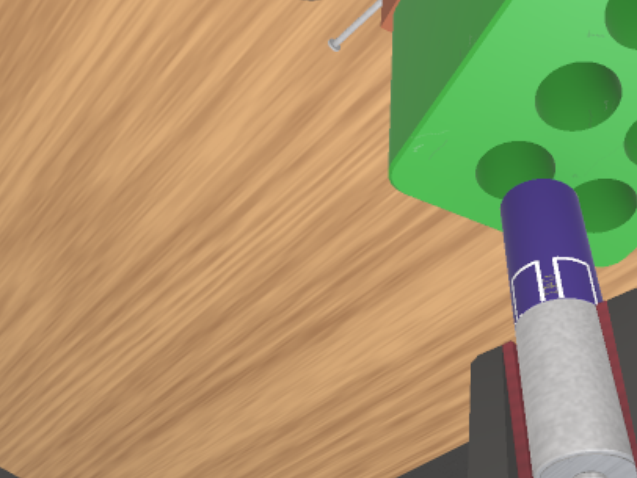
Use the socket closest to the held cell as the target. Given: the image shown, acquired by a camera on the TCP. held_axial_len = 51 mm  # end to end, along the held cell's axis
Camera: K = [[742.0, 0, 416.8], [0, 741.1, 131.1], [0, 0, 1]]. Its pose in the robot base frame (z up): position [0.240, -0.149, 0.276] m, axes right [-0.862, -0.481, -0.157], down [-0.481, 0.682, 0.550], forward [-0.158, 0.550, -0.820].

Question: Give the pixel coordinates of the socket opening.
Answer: [515, 171]

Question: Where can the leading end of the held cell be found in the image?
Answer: [539, 205]

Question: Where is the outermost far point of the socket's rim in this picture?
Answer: [520, 199]

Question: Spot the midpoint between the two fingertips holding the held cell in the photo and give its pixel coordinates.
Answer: [560, 329]

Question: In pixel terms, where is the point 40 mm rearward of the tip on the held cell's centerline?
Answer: [576, 408]

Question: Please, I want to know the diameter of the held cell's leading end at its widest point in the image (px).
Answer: 79 px

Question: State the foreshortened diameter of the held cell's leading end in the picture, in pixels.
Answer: 55 px

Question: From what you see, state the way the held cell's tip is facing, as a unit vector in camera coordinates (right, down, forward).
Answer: [0.00, -0.63, 0.77]

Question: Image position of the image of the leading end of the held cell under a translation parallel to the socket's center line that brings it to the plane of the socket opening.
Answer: [534, 182]

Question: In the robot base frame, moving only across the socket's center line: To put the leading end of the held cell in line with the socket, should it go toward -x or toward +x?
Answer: +x

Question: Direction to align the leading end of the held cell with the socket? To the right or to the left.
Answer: left

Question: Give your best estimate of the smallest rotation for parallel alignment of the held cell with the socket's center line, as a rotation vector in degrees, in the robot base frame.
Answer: [0, 0, 0]

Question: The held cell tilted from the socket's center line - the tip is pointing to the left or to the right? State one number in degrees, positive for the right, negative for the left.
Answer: 0

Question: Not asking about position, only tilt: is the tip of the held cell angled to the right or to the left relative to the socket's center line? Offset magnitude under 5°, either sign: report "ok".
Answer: ok

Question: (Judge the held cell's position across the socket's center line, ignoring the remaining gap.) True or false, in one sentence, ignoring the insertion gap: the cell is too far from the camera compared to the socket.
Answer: True, it is too far from the camera.

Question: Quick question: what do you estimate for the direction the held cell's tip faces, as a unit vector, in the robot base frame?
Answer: [0.19, -0.01, -0.98]

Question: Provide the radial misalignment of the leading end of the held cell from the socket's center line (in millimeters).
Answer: 4.8 mm
